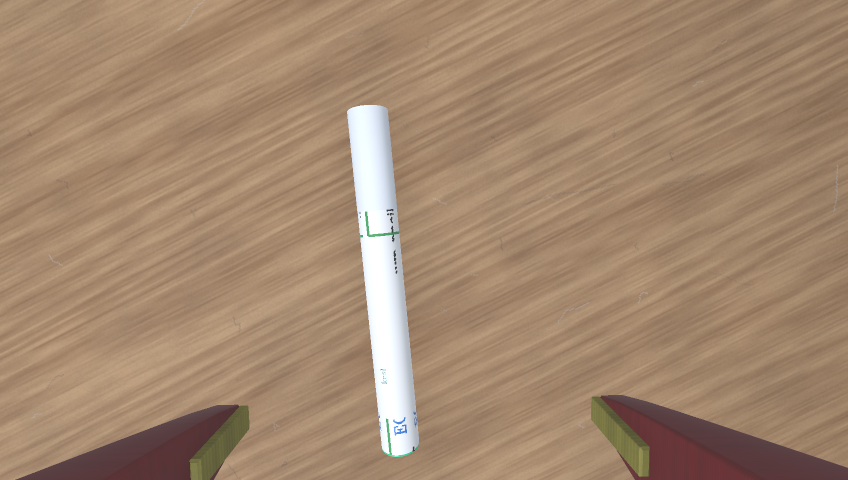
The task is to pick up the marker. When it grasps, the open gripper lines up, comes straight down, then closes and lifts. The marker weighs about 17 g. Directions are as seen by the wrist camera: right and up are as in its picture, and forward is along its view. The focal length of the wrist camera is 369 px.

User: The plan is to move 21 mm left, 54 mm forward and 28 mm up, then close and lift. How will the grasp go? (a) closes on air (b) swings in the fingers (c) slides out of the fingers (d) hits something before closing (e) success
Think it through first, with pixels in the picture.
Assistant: Open fingertips: (262, 284) and (482, 280)
Their height above the table: 8 mm
Way in: clear.
The fingers overlap it by 8 mm from their tips.
Width at the pads: 15 mm
Once gripped, the pads press on it about 5° from head-on.
Weight: about 17 g
Center of mass: (384, 282), 0 mm horizontally from the middle of where it's gripped
The pads can hold that.
Answer: e
